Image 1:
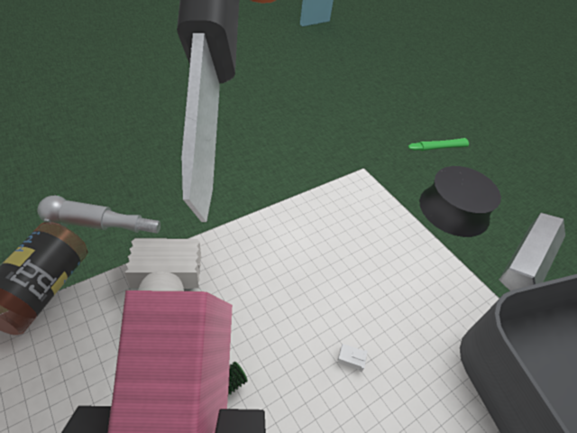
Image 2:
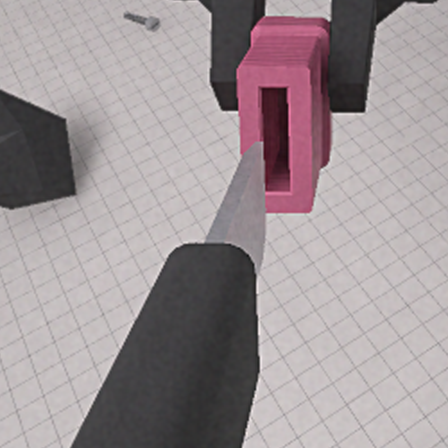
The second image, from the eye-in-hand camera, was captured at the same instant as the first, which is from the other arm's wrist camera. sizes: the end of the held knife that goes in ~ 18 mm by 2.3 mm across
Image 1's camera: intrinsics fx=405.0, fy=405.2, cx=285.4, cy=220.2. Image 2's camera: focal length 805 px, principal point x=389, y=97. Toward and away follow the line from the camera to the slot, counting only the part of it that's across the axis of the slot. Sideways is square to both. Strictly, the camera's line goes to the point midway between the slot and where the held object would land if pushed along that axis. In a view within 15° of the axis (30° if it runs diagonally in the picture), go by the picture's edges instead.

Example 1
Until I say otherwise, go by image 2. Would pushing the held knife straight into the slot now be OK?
Yes. It's lined up and straight, so guide it straight in.
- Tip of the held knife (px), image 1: x=195, y=211
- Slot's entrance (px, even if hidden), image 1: x=187, y=299
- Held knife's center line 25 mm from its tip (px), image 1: x=204, y=103
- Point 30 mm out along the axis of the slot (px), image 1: x=199, y=154
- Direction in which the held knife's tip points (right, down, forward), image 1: [-0.01, 0.96, -0.27]
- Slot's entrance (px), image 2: x=275, y=142
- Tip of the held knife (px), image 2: x=261, y=185
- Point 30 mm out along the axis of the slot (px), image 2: x=248, y=217
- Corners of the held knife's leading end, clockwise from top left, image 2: x=256, y=141, x=263, y=141, x=266, y=228, x=259, y=228
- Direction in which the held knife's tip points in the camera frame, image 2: [0.00, -0.32, 0.95]
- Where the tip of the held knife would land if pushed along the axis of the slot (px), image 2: x=275, y=145
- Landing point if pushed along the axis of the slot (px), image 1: x=188, y=299
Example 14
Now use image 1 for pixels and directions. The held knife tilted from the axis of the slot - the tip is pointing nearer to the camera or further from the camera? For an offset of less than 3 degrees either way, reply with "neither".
neither
